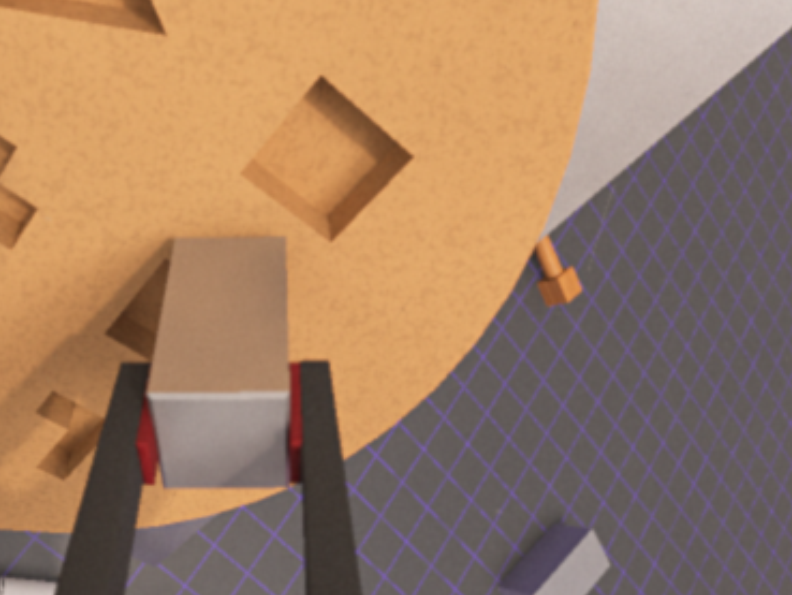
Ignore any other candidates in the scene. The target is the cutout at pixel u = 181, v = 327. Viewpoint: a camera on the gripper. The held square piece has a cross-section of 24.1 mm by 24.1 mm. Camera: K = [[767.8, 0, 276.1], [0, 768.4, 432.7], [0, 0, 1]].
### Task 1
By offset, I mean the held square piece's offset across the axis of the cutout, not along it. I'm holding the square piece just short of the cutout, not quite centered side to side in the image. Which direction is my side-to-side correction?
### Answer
Leftward.
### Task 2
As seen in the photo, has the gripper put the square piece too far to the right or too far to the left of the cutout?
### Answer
It has put it too far to the right.
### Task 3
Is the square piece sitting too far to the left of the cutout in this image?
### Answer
No
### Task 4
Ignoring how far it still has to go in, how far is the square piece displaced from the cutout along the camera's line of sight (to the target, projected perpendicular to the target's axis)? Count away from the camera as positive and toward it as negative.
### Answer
-16.5 mm
